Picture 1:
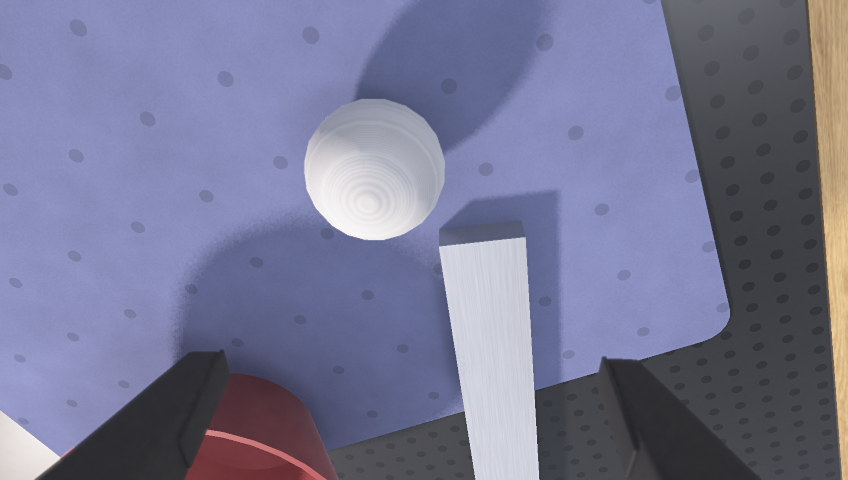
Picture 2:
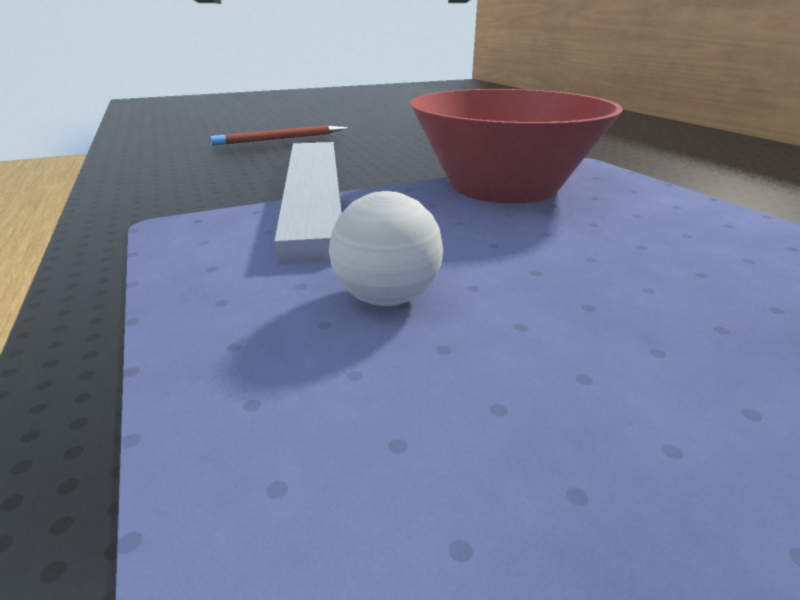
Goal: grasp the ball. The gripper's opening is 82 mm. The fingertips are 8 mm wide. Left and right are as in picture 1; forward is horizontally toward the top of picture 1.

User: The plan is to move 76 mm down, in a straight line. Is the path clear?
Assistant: Yes

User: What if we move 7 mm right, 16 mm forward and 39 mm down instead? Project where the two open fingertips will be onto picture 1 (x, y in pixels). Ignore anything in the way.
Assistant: [288, 214] and [598, 217]

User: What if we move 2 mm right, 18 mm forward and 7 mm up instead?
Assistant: [209, 321] and [635, 328]

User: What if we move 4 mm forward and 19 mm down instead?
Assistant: [250, 295] and [581, 300]
